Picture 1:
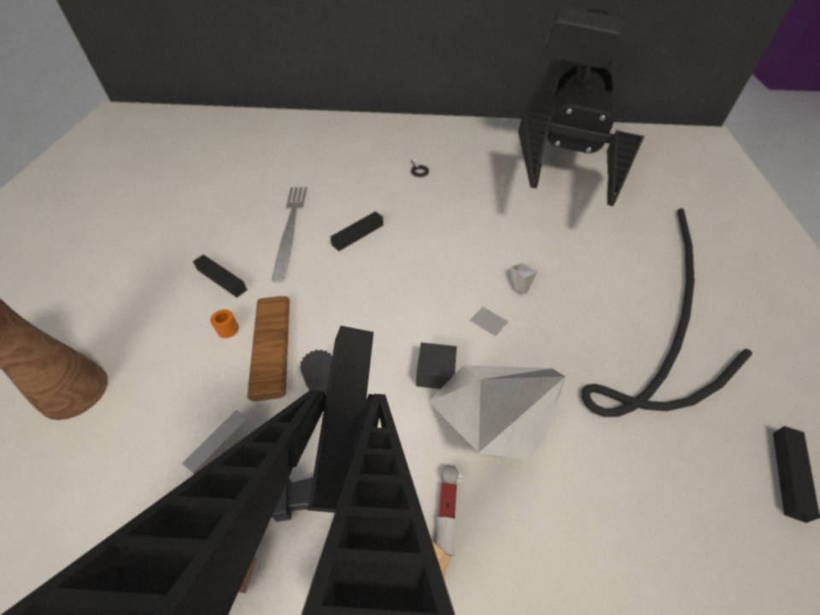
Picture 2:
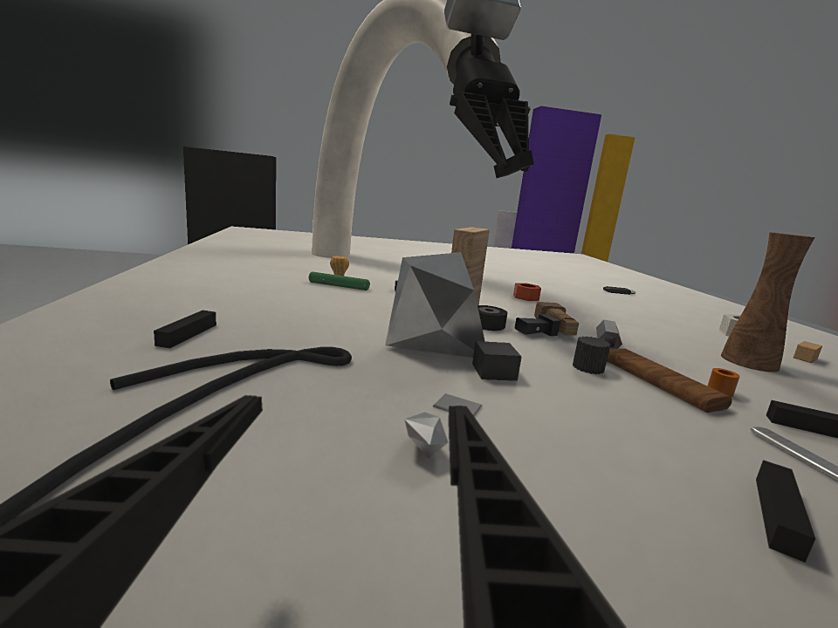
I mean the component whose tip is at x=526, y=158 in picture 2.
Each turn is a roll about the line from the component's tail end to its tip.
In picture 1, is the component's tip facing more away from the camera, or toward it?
Away
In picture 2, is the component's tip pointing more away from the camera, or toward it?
Toward
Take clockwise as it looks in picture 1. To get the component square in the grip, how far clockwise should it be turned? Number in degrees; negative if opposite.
-19
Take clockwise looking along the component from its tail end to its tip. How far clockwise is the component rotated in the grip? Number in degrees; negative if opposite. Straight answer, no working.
+19
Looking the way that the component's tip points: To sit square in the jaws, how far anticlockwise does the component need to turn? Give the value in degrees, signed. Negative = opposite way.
+19
